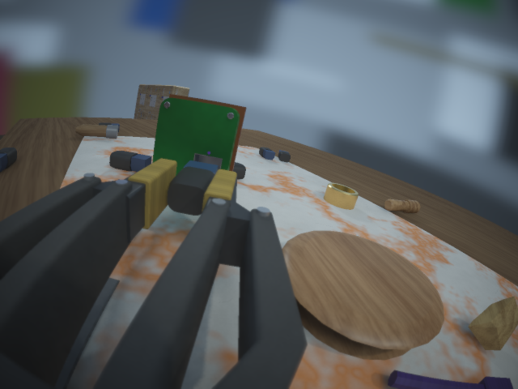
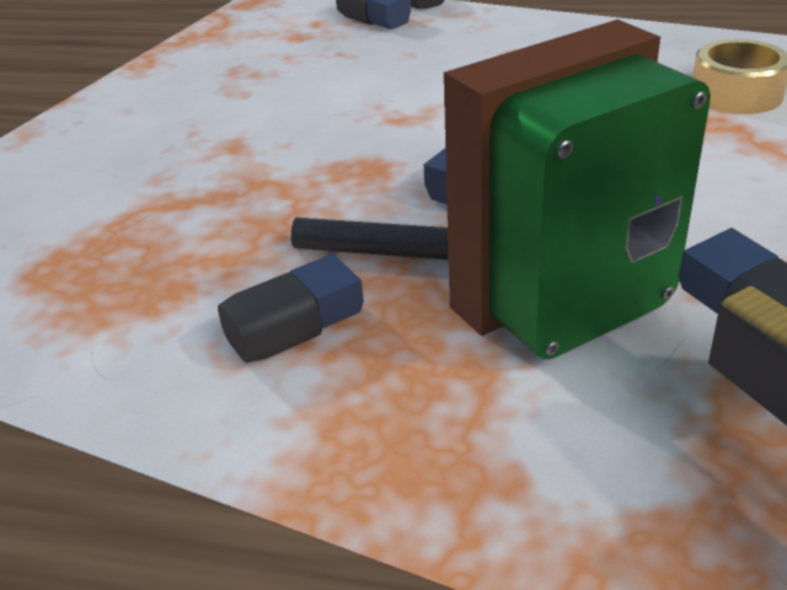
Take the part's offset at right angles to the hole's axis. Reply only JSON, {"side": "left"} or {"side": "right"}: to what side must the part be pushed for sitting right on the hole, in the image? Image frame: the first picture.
{"side": "left"}

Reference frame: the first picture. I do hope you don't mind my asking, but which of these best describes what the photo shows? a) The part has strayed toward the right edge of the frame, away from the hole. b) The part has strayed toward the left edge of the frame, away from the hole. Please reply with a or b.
a

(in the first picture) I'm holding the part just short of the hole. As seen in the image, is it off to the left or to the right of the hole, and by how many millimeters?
To the right, 0.8 mm

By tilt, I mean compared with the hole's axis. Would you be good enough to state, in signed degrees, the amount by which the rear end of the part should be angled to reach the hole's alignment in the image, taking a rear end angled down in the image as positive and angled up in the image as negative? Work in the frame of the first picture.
-3°

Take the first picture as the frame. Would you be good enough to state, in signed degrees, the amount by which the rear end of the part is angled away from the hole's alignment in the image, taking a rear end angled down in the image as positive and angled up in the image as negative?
+3°

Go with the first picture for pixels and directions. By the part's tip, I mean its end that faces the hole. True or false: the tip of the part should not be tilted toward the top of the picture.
True
